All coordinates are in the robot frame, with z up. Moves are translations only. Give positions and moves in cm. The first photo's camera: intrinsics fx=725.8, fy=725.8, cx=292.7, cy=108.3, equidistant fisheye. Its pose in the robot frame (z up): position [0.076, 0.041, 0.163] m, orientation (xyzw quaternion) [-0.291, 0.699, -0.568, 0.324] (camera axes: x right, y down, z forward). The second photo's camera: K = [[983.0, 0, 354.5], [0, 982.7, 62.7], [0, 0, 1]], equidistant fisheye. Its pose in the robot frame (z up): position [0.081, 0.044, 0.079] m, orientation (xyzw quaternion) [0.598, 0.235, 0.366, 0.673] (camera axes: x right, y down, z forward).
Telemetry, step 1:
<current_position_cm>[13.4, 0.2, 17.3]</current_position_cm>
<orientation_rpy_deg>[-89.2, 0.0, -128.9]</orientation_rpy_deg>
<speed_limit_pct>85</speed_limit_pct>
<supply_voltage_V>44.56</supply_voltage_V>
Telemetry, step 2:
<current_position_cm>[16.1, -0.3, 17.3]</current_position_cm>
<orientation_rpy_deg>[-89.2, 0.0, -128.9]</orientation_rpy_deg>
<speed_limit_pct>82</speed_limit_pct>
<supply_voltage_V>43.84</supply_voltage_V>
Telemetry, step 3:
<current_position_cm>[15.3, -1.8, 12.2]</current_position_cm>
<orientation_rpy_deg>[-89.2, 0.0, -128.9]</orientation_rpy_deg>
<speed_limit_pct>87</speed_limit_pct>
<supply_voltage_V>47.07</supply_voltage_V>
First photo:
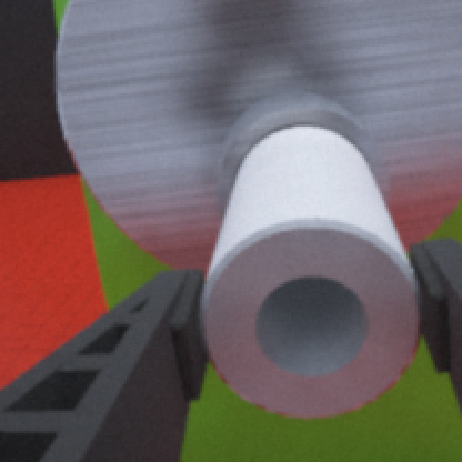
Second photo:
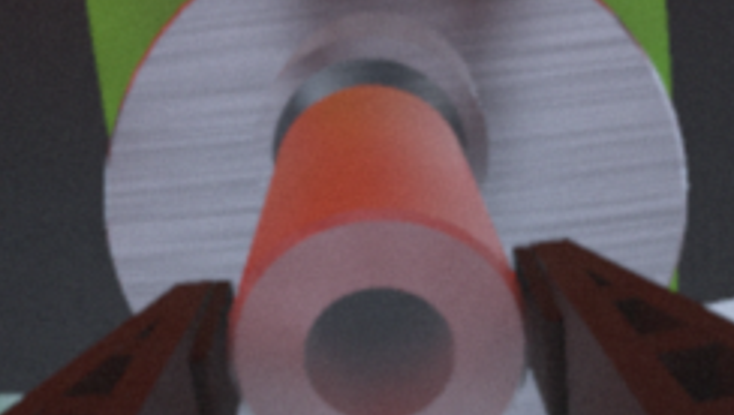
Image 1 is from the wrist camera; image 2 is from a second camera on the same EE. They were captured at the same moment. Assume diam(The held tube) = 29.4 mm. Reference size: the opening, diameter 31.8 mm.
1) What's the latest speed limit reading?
87%

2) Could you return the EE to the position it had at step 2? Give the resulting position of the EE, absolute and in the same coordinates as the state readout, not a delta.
[16.1, -0.3, 17.3]

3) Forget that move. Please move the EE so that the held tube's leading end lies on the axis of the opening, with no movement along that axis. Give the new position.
[15.3, -1.8, 12.0]
